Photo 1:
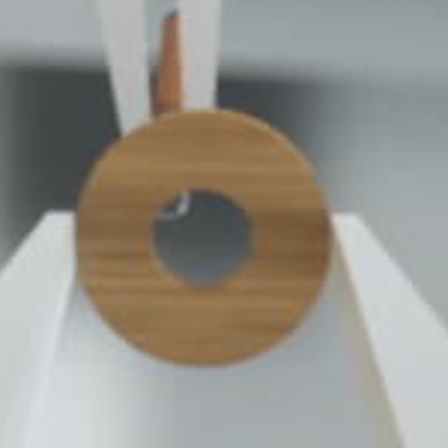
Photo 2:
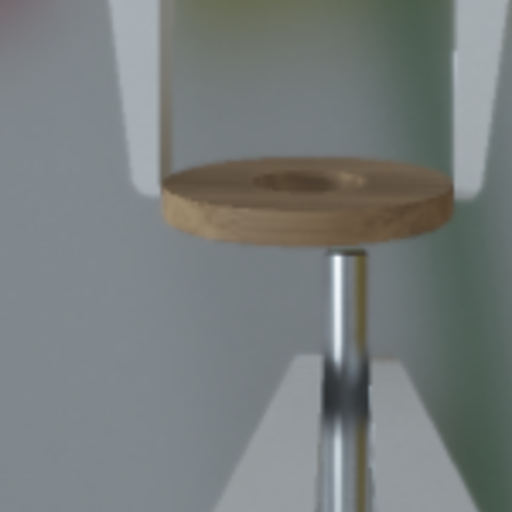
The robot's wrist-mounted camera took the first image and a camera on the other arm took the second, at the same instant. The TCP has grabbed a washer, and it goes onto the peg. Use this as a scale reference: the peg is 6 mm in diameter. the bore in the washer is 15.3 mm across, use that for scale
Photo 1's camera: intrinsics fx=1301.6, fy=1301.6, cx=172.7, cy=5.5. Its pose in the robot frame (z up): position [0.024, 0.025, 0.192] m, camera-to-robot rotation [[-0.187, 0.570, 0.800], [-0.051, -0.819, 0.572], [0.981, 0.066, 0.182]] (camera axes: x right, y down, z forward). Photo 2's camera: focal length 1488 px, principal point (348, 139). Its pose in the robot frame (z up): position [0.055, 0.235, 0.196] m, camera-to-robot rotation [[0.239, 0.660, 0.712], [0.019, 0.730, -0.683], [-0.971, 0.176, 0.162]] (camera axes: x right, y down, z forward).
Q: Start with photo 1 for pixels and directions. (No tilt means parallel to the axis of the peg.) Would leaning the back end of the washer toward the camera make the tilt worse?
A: Yes
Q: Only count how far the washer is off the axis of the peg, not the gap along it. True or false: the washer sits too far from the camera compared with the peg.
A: True
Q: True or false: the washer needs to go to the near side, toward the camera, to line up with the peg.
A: True
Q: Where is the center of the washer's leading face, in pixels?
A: (202, 234)
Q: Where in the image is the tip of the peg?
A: (168, 201)
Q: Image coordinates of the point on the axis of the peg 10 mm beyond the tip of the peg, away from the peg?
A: (166, 222)
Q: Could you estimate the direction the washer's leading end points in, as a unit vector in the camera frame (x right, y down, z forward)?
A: [0.02, -0.05, 1.00]
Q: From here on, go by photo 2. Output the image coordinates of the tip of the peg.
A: (346, 248)
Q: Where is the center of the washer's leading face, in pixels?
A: (308, 214)
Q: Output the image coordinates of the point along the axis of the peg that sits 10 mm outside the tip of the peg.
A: (346, 171)
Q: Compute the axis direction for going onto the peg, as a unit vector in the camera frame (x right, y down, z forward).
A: [0.00, 1.00, 0.04]
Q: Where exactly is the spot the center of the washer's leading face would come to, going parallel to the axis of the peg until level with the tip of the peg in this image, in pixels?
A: (308, 245)
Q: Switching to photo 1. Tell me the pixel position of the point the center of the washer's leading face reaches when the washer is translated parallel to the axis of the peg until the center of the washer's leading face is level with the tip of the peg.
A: (202, 224)
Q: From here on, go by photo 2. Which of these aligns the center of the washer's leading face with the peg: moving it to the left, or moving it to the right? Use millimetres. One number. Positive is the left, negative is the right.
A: -5
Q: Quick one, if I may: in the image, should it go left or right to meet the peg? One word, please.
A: right
